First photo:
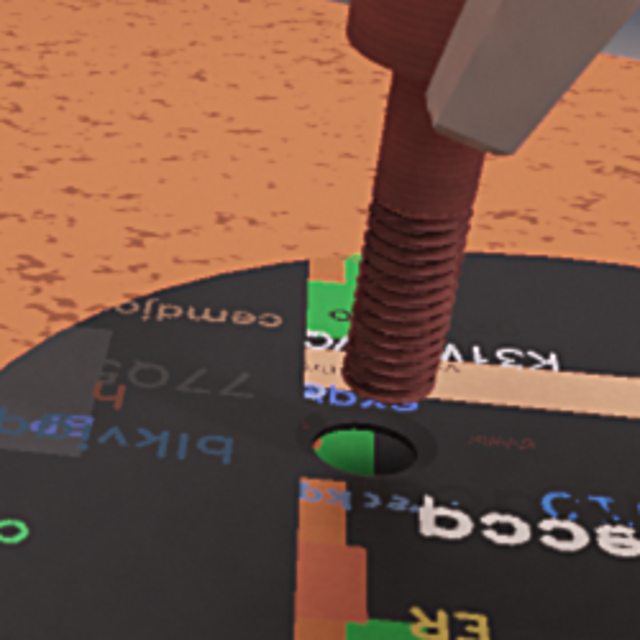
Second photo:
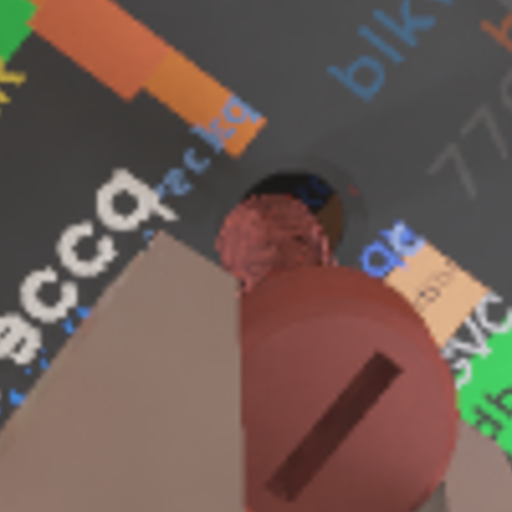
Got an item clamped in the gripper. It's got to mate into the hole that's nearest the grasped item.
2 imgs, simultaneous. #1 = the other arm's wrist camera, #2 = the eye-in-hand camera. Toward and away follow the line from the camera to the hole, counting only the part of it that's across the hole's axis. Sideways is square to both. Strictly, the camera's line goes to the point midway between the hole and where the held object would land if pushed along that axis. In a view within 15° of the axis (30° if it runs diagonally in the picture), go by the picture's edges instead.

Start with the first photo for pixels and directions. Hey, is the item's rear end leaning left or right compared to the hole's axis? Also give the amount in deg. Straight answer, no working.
Right, 1°
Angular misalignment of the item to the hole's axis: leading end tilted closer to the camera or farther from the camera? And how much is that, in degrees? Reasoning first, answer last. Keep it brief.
If it were straight, the item would be seen about 63° from end-on
It's seen about 57° from end-on
Its rear end leans 63 - 57 = 6° closer to the camera, so its leading end points farther from the camera
Answer: Farther, 6°
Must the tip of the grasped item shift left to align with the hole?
Yes
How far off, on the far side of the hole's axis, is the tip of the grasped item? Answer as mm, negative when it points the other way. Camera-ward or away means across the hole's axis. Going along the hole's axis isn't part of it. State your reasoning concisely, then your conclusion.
The first photo: leading end at (387, 379), hole at (366, 440)
The second photo: leading end at (270, 243), hole at (291, 228)
Let g be the gap along the axis, d the offset away from the first photo's camera, and s the offset to the right in the first photo
s ≈ 0.9 mm
In the first photo it looks 5.2 mm out along the axis: 0.87 g + 0.49 d = 5.2
In the second photo it looks 0.2 mm out along the axis: 0.39 g + 0.88 d + 0.26 s = 0.2
Solving: g = 8.0 mm, d = -3.6 mm
Answer: -3.6
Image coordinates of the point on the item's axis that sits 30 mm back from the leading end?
(456, 23)
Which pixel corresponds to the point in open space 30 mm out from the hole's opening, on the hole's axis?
(422, 102)
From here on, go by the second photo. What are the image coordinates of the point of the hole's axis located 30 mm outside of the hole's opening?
(381, 387)
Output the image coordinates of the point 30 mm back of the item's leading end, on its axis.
(321, 392)
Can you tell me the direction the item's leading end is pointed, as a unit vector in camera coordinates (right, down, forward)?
[-0.12, -0.14, 0.98]
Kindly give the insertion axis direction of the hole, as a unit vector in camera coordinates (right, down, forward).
[-0.20, -0.19, 0.96]
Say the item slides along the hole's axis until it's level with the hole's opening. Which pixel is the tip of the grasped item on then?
(251, 206)
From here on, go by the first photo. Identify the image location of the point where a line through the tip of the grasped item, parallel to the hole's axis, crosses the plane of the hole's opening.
(373, 463)
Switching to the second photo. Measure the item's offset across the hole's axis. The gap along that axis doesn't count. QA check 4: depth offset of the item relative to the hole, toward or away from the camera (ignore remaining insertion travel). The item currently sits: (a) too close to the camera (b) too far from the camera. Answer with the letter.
a
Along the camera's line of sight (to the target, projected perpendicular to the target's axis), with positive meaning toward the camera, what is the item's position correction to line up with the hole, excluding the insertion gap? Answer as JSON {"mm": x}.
{"mm": -3.3}
